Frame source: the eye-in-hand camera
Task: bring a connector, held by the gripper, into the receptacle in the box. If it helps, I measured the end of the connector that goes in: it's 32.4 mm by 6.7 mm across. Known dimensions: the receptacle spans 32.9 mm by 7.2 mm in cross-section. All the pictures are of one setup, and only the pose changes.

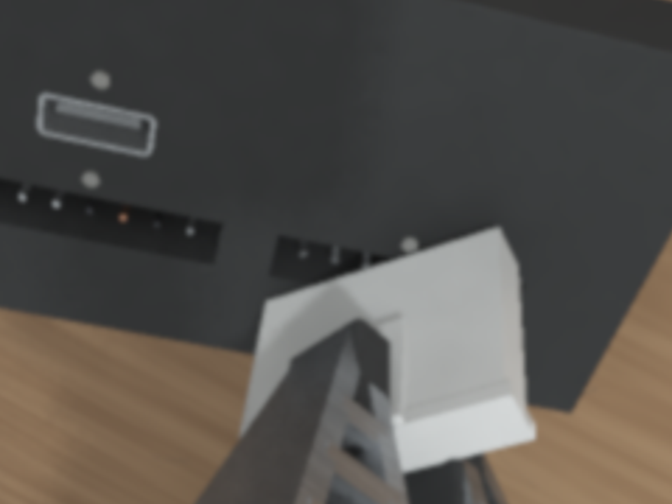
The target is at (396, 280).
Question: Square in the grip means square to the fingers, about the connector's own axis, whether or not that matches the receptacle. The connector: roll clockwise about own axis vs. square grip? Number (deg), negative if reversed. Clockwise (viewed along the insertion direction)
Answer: 15
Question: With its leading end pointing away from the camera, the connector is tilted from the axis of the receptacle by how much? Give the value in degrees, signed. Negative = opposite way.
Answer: 1
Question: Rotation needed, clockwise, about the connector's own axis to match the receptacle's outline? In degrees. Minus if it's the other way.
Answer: 39
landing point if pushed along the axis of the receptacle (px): (389, 269)
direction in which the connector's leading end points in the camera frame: [0.05, -0.67, 0.74]
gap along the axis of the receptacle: 3 mm

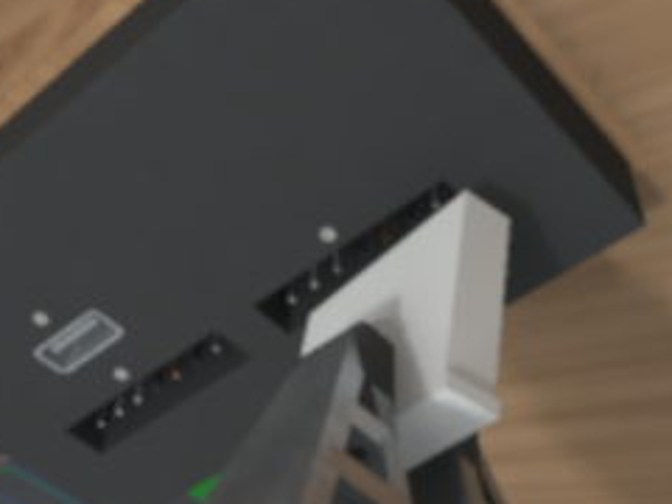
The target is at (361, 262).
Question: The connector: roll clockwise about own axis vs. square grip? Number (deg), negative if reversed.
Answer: -12
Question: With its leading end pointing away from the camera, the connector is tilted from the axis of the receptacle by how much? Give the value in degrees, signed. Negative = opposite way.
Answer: -8
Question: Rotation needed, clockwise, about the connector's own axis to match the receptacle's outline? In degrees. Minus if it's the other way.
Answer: 12
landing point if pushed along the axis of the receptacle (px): (403, 247)
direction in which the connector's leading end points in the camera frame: [0.13, -0.76, 0.63]
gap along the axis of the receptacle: 4 mm

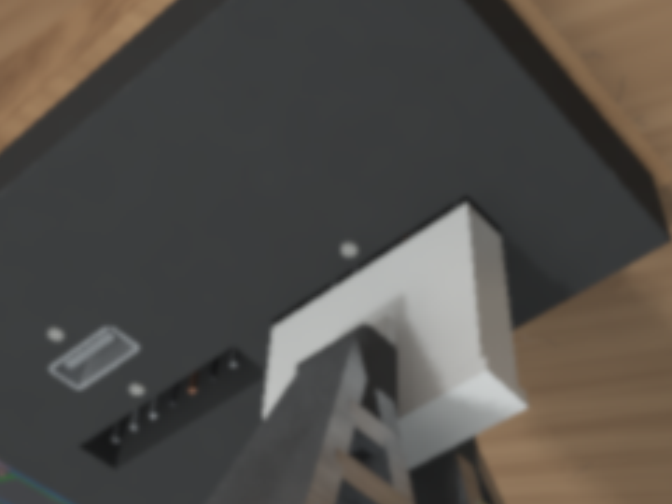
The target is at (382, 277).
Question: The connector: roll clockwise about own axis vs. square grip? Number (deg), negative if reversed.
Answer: 0
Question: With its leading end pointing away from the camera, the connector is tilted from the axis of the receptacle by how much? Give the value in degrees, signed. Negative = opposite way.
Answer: 0
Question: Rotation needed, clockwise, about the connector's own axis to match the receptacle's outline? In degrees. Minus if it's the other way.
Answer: 0
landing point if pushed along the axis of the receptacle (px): (382, 277)
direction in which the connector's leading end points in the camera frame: [0.00, -0.68, 0.73]
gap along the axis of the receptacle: 1 mm

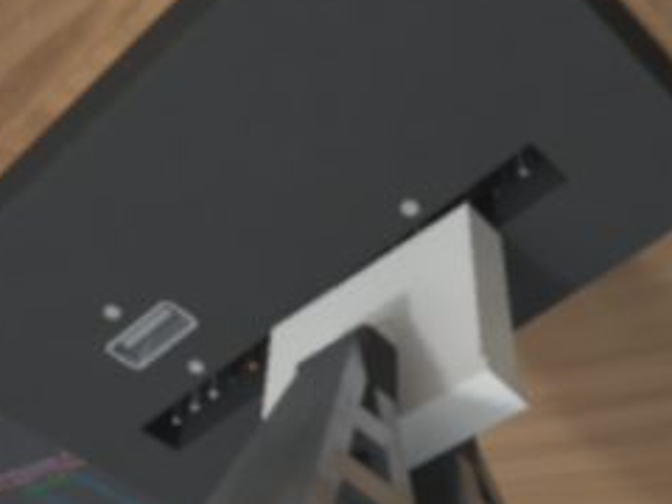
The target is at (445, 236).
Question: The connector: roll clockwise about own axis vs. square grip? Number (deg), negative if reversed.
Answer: 0
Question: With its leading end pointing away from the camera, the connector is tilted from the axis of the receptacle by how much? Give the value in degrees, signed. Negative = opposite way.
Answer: 0
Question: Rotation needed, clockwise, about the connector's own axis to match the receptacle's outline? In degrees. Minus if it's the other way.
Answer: -3
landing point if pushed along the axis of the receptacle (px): (382, 281)
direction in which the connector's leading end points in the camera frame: [0.00, -0.67, 0.74]
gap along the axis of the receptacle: 0 mm

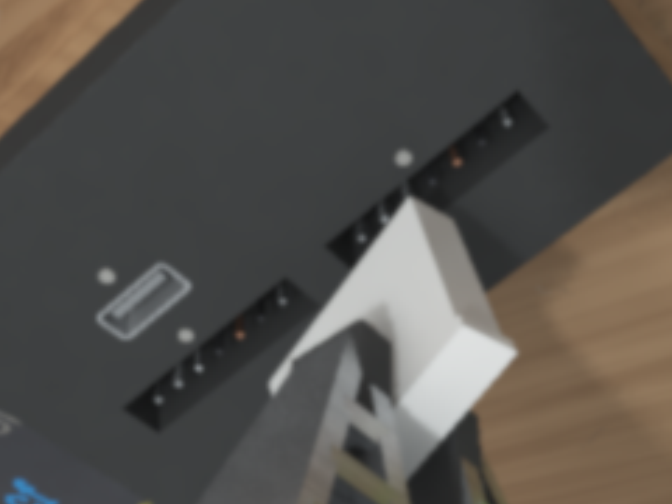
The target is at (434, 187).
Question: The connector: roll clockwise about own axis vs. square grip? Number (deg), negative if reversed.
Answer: -14
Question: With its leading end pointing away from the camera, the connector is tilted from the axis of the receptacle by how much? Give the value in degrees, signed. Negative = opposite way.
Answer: 2
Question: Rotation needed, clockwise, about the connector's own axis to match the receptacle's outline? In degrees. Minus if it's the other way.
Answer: 14
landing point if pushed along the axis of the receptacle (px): (350, 260)
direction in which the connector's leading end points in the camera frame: [-0.16, -0.56, 0.81]
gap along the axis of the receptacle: 10 mm

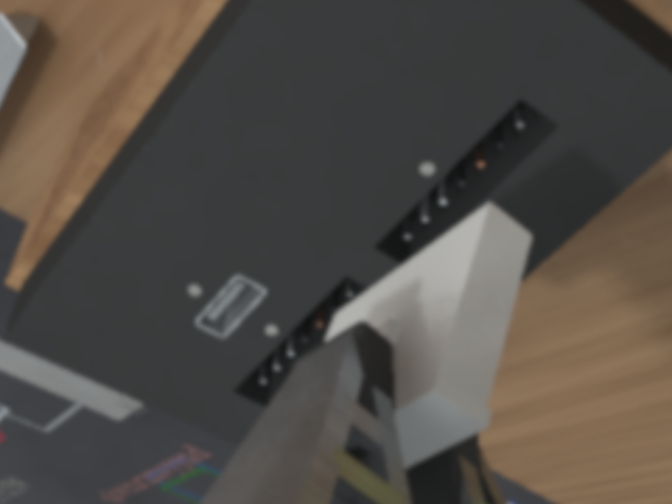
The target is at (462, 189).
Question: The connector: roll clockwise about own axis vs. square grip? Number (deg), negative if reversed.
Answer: -13
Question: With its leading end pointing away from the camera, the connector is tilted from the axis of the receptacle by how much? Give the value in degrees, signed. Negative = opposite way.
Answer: -5
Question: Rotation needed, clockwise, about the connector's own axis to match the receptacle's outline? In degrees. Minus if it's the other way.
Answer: -1
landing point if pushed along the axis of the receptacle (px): (423, 170)
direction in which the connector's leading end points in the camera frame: [0.26, -0.73, 0.64]
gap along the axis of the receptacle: 23 mm

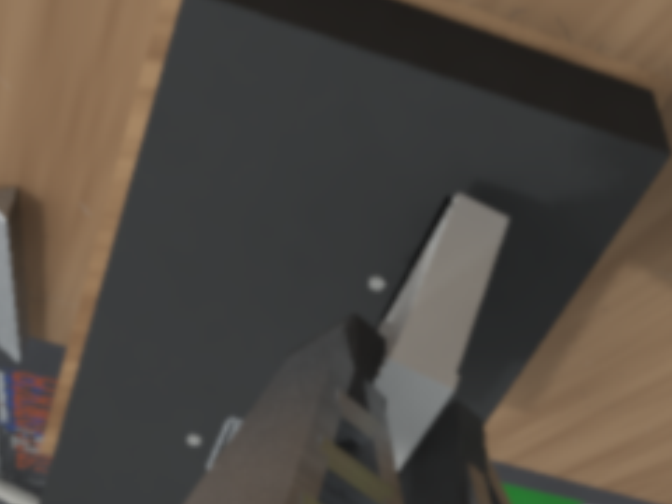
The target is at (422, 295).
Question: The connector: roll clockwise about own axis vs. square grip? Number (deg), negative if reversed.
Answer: -30
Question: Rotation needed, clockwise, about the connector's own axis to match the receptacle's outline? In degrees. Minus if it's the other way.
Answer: 1
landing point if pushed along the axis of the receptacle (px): (433, 274)
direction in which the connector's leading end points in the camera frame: [0.29, -0.67, 0.69]
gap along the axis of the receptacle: 3 mm

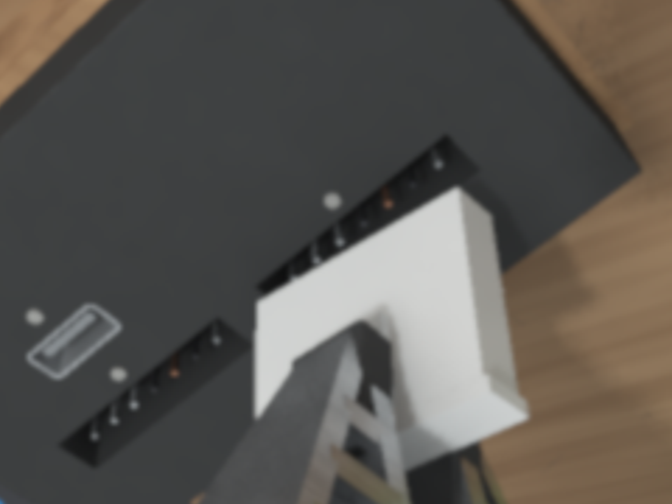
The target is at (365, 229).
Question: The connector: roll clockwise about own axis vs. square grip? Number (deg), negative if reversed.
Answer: 1
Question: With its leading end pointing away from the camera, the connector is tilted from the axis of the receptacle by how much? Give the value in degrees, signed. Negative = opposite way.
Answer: -15
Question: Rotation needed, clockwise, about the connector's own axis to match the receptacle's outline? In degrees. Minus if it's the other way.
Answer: 0
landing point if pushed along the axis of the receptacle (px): (364, 230)
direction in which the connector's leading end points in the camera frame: [-0.06, -0.80, 0.60]
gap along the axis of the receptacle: 6 mm
